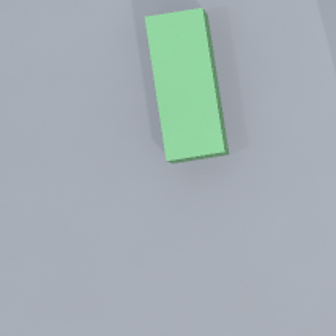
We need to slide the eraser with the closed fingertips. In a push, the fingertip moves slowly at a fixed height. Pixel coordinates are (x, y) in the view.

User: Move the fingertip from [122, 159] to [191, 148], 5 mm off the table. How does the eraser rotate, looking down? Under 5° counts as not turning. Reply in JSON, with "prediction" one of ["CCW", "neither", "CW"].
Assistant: {"prediction": "CCW"}
